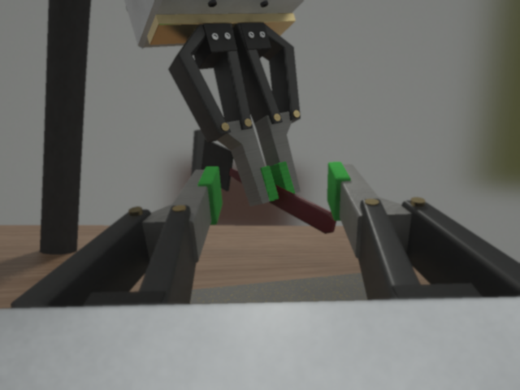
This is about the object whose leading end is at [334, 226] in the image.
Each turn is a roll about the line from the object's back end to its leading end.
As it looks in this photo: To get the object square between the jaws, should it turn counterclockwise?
yes
